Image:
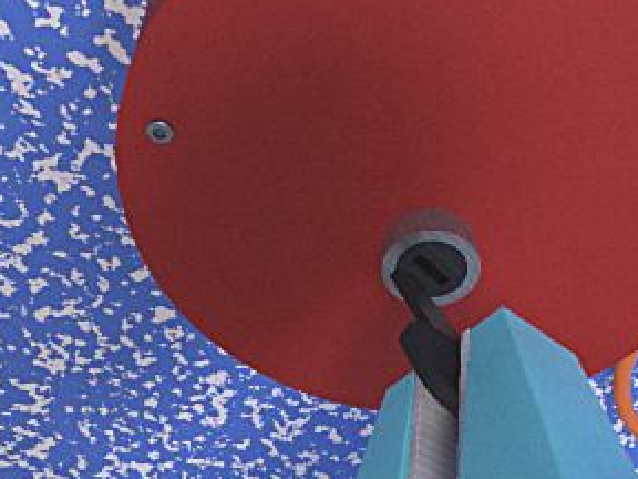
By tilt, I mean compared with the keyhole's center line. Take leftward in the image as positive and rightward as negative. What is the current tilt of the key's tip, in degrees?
15.9°
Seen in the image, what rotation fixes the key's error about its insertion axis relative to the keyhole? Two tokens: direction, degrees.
clockwise 9.8
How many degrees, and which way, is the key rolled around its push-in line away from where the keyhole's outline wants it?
9.8° counterclockwise.
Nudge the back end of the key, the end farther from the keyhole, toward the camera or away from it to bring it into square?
Away from it
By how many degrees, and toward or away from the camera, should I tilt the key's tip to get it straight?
11.2 degrees, toward the camera.
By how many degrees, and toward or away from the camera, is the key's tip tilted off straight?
11.2 degrees, away from the camera.
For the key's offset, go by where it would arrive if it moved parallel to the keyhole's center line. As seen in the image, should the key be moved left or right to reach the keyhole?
Right
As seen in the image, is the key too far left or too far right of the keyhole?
Too far left
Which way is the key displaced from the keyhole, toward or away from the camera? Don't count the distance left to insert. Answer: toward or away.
toward
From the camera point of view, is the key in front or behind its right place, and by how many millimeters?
In front, 2.2 mm
